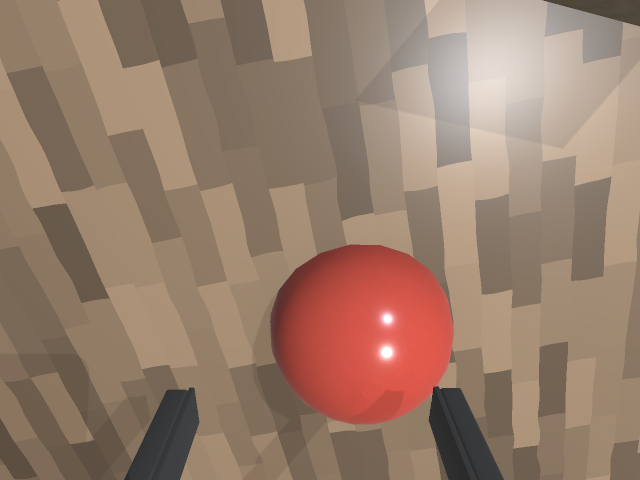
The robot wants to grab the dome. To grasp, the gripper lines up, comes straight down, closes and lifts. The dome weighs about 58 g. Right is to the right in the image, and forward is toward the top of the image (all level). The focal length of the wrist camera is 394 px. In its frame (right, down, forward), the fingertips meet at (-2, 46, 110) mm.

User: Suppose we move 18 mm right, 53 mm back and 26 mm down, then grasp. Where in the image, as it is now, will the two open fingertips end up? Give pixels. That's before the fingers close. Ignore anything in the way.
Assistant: (279, 457) and (444, 456)

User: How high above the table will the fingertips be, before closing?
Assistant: 23 mm

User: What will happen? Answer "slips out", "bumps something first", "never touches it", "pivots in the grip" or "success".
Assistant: never touches it

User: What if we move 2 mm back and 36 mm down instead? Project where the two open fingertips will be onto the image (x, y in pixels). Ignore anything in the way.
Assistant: (225, 332) and (402, 331)

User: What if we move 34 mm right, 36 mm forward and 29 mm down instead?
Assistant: (319, 244) and (526, 244)
